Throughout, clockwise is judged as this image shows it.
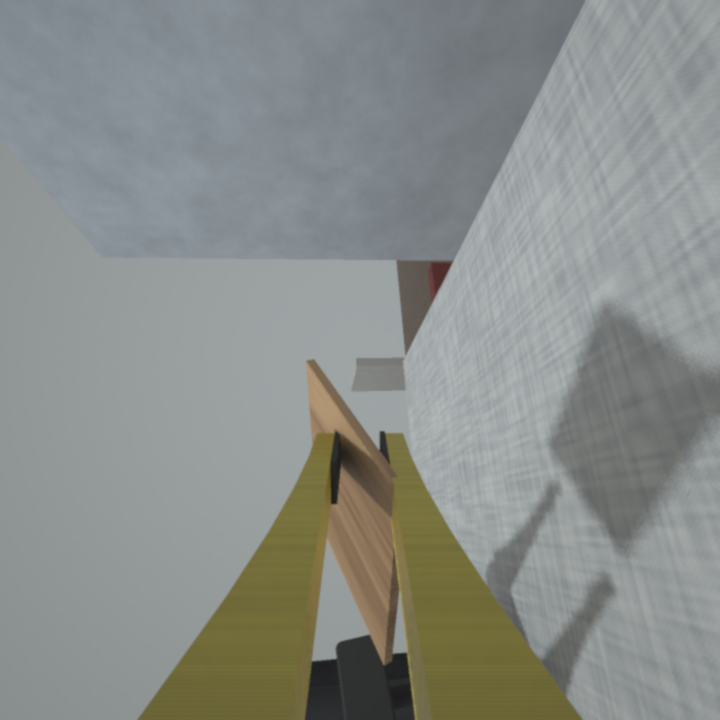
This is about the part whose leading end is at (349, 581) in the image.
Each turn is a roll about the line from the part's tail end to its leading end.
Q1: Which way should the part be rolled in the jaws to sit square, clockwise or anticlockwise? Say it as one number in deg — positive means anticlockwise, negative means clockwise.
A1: -26
